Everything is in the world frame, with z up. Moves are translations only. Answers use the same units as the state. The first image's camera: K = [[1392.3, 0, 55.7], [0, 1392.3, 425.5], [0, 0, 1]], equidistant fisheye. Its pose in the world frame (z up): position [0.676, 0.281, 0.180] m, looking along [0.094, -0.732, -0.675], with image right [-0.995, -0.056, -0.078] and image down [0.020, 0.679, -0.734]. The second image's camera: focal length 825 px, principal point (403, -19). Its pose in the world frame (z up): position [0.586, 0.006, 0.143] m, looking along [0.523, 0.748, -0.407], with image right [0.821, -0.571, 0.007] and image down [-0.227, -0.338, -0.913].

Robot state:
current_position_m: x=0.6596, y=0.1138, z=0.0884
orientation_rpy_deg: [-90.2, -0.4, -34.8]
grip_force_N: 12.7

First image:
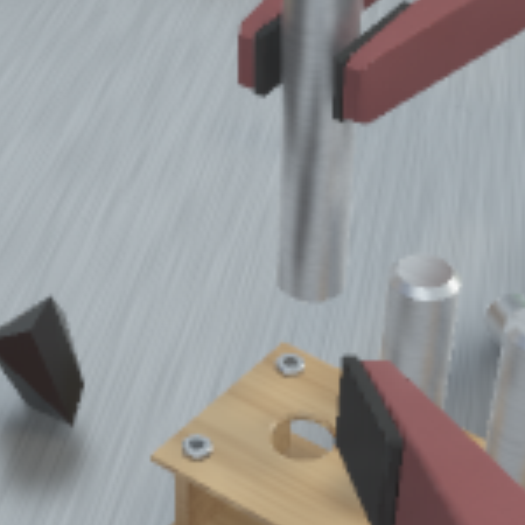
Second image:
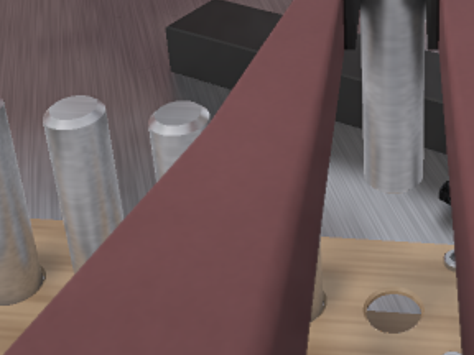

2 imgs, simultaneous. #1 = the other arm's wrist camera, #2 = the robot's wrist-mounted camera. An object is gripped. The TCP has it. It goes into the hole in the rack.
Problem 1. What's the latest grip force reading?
12.7 N

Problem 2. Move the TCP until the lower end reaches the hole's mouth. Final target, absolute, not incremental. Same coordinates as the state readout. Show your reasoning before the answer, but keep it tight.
Now at x=0.6596, y=0.1138, z=0.0884
Move by x=0.0001, y=0.0000, z=-0.0318
x: 0.6596 + 0.0001 = 0.6597
y: 0.1138 + 0.0000 = 0.1138
z: 0.0884 - 0.0318 = 0.0566
=> x=0.6597, y=0.1138, z=0.0566
